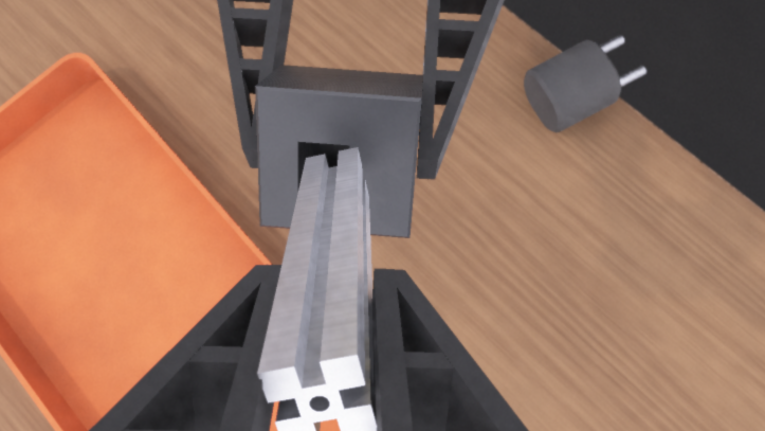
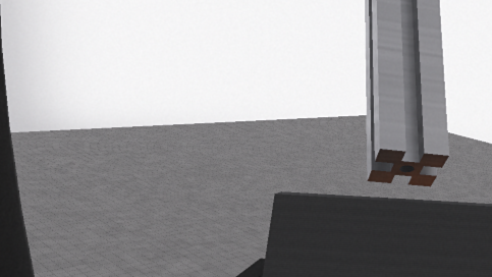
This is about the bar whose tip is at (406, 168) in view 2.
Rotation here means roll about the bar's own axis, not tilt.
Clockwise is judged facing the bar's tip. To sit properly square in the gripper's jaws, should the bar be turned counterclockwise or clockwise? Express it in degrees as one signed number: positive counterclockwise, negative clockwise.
15
